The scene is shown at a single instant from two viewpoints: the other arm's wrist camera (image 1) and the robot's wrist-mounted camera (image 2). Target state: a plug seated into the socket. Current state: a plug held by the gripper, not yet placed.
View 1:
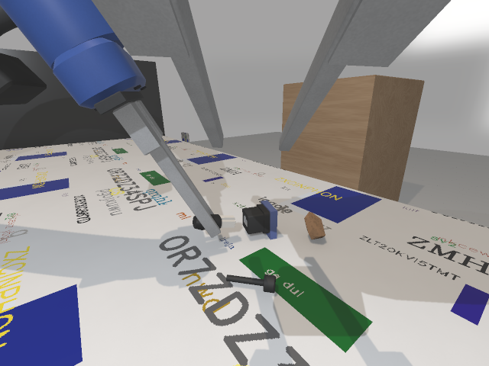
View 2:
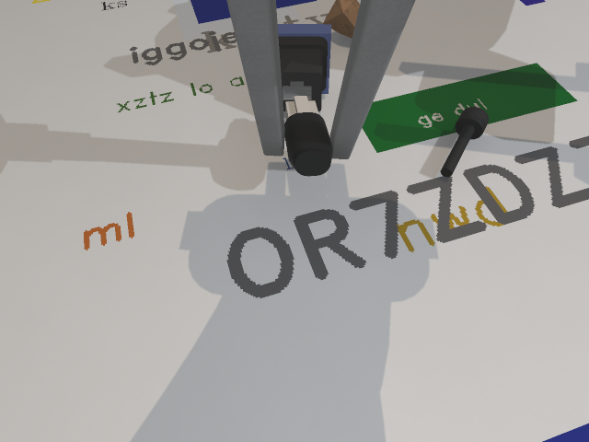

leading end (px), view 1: [233, 221]

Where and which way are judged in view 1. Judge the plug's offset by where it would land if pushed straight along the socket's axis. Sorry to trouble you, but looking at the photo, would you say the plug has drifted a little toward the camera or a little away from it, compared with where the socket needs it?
toward

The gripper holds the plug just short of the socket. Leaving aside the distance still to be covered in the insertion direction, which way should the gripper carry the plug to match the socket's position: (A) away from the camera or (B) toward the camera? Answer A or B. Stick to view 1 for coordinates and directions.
A
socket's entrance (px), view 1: [245, 221]
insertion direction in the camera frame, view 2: [0.05, -0.82, 0.57]

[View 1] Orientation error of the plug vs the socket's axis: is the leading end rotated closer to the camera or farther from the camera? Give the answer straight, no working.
farther

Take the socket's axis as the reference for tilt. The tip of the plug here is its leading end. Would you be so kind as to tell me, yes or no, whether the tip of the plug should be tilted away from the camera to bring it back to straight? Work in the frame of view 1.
No
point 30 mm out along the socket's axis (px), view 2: [293, 144]

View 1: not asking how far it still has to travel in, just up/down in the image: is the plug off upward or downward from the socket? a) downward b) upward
b

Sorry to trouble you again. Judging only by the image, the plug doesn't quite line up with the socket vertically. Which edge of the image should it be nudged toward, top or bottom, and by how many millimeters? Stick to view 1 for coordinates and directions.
Bottom, 1.6 mm
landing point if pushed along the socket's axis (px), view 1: [245, 219]
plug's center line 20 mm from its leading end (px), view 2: [306, 134]
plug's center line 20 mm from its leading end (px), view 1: [214, 221]
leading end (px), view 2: [300, 108]

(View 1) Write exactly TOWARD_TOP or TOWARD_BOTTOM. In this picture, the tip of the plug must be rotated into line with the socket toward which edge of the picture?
TOWARD_TOP

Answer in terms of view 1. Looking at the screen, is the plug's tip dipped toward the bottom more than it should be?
Yes
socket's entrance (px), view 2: [297, 93]
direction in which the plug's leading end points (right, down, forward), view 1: [0.88, 0.06, 0.46]
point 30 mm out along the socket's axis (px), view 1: [216, 225]
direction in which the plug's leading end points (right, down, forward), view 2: [-0.10, -0.66, 0.74]
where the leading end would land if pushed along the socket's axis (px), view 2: [301, 87]
